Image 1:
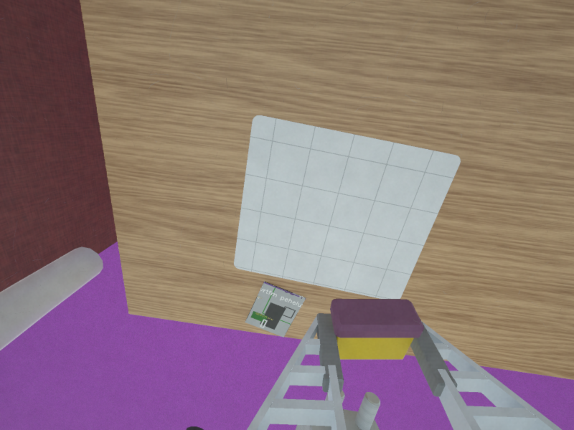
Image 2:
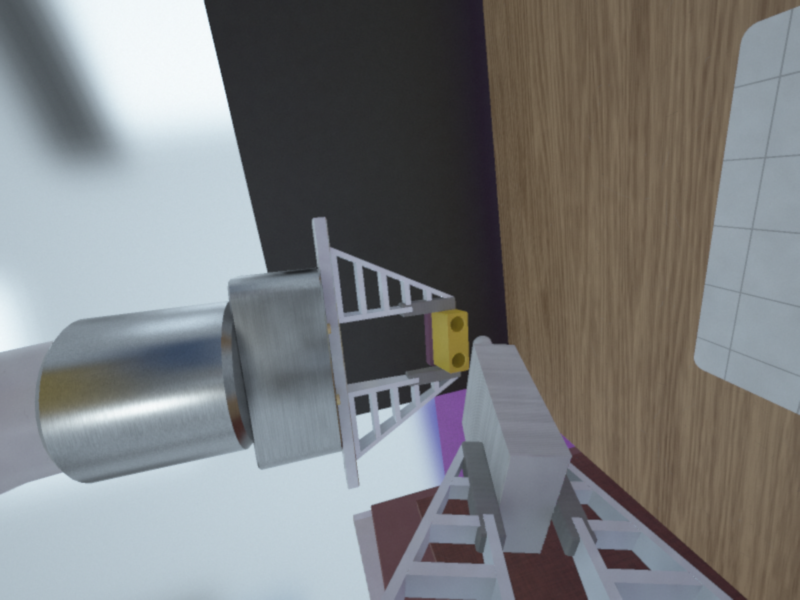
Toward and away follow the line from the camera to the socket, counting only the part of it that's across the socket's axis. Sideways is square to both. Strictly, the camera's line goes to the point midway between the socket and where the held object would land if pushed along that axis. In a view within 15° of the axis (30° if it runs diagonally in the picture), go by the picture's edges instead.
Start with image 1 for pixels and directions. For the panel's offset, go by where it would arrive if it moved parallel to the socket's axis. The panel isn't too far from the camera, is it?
No, it isn't.

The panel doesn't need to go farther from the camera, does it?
Yes, it does.

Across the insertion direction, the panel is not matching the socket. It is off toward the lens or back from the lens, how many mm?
Toward the lens, 7 mm.

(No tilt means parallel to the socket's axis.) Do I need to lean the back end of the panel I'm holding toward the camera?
No.

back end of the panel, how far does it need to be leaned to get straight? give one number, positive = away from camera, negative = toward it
+29°

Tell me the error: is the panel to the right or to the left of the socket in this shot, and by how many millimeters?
To the right, 3 millimeters
